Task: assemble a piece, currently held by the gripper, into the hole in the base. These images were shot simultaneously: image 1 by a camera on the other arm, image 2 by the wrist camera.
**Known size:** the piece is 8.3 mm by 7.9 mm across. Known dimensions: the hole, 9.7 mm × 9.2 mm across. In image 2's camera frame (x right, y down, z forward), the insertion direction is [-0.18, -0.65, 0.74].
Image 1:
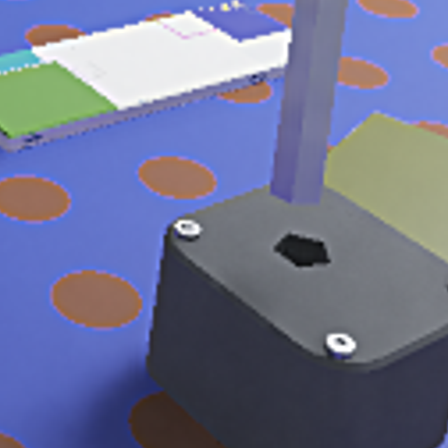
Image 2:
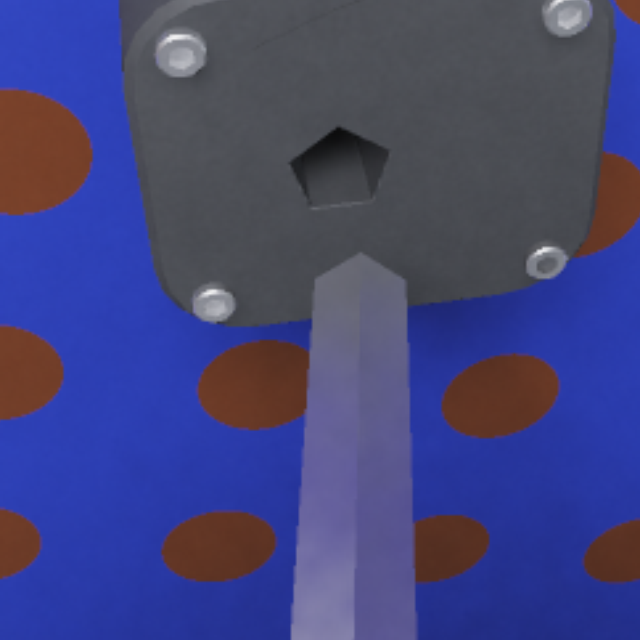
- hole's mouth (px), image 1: [302, 250]
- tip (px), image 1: [295, 195]
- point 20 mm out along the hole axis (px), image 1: [323, 150]
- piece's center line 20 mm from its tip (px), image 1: [311, 79]
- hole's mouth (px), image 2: [340, 171]
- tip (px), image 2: [360, 291]
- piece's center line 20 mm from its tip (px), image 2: [357, 440]
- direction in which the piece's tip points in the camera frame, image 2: [-0.01, -0.57, 0.82]
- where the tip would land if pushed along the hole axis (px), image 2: [340, 207]
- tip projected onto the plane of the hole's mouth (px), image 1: [283, 257]
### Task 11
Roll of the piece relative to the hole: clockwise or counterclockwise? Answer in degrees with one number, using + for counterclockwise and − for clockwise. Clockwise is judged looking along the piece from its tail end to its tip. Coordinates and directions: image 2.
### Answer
-3
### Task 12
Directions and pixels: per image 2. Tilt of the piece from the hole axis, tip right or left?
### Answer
right
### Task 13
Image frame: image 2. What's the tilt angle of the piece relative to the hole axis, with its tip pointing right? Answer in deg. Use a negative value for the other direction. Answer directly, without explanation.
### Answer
8
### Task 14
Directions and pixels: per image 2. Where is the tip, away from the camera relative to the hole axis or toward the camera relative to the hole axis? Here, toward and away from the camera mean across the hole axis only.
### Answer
away
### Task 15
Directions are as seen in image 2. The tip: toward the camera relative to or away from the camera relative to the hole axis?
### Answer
away
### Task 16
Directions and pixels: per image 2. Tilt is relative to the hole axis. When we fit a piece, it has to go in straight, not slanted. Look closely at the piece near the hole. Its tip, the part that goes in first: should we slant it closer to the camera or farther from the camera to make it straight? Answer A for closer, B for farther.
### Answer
A
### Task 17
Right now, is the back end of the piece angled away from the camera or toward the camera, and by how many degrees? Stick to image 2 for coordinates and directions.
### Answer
Toward the camera, 8 degrees
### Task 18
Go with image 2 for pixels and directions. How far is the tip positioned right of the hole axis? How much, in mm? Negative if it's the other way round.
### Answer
-1
